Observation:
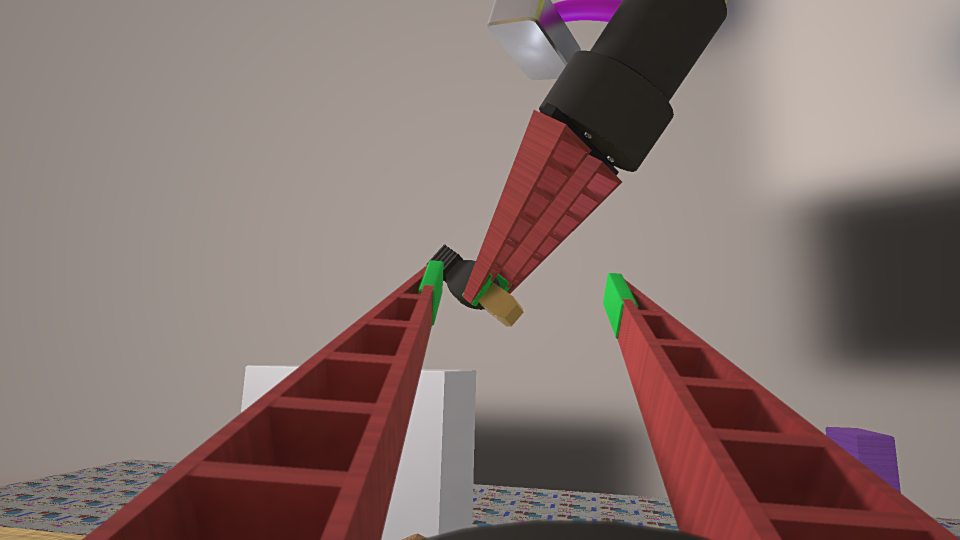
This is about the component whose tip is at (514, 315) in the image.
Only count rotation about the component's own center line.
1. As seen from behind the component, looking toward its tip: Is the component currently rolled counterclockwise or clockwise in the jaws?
counterclockwise
